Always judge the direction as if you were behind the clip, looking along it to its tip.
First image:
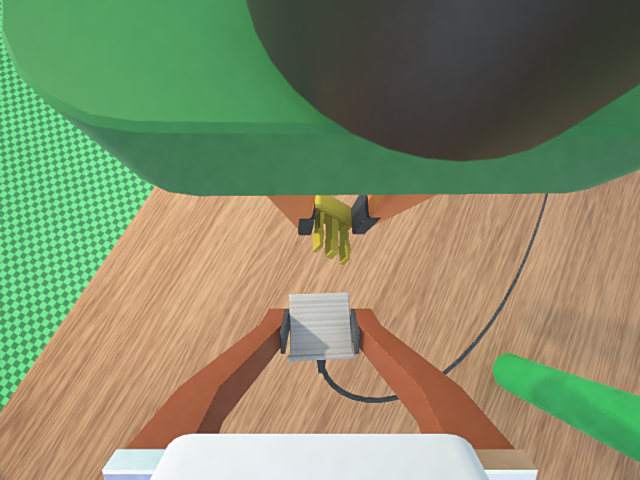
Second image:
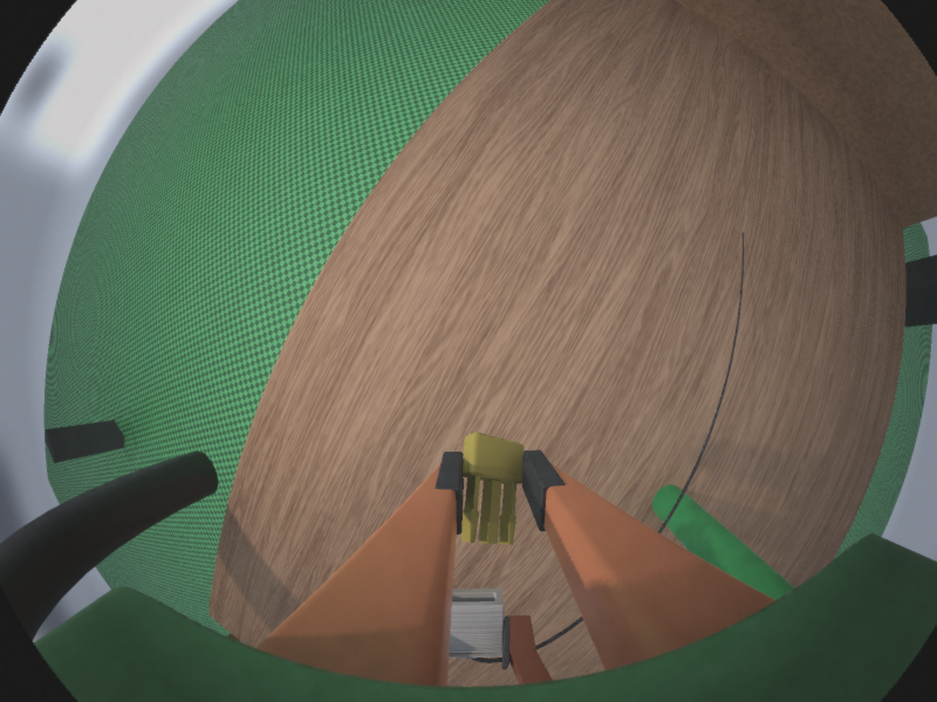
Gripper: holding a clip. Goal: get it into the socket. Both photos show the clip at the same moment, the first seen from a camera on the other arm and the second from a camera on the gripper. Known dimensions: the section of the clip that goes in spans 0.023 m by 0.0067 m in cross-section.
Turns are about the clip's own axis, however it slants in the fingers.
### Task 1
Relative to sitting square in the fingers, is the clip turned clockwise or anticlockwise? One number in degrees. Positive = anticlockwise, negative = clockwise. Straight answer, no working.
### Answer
32
